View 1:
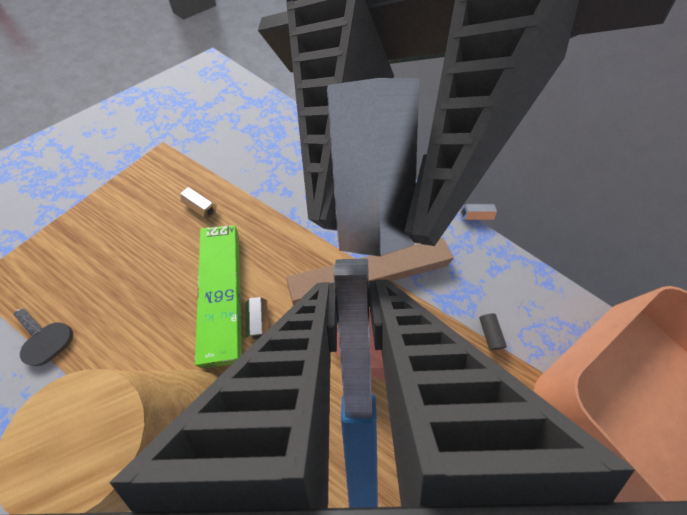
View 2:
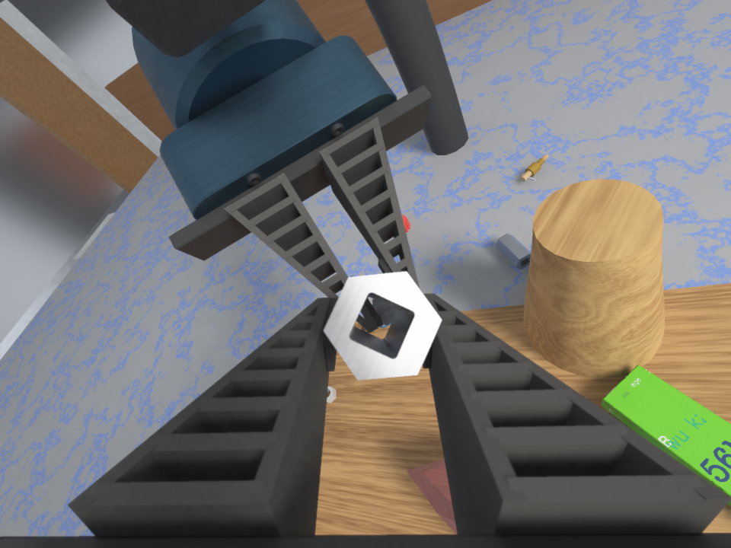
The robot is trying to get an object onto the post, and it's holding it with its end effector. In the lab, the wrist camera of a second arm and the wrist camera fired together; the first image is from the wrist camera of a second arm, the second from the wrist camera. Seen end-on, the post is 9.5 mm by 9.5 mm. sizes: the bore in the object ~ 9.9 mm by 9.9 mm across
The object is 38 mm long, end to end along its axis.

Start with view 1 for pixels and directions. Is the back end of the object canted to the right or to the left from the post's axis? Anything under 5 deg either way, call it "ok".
ok
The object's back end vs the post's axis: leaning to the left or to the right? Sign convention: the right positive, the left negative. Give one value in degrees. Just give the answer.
0
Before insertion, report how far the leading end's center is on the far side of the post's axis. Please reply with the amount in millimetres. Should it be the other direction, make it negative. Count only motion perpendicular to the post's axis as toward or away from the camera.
0.9
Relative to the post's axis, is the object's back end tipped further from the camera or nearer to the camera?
further
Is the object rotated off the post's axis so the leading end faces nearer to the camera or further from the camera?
nearer
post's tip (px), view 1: (351, 266)
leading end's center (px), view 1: (373, 241)
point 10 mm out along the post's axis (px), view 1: (349, 233)
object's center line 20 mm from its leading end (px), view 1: (371, 166)
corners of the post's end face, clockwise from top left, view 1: (335, 259), (367, 258), (368, 274), (333, 275)
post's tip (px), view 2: (391, 305)
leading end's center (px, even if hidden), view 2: (375, 317)
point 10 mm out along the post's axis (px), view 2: (392, 304)
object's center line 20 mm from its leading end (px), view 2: (378, 320)
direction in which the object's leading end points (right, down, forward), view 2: [0.02, 0.09, 1.00]
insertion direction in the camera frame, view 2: [0.05, 0.15, 0.99]
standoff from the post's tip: 7.0 mm
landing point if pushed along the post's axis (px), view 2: (375, 318)
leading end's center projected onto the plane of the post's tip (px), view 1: (373, 264)
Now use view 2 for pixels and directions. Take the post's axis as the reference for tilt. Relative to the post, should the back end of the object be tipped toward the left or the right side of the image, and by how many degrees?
Toward the left side, 2 degrees
